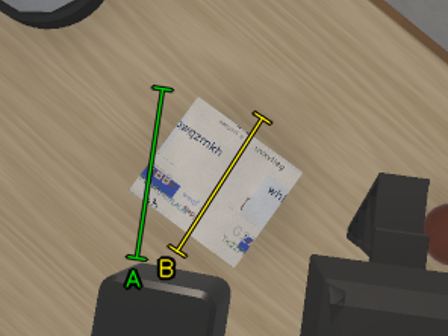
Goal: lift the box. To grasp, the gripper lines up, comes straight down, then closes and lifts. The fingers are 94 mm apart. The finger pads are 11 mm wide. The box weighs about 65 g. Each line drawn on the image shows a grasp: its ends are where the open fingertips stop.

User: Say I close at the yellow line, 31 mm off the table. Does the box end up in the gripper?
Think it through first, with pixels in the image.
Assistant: Open fingertips: (177, 251) and (262, 118)
Way in: clear.
The fingers overlap it by 24 mm from their tips.
Width at the pads: 64 mm
Once gripped, the pads press on it head-on.
Weight: about 65 g
Center of mass: (220, 180), 2 mm horizontally from the middle of where it's gripped
The pads can hold that.
Answer: Yes
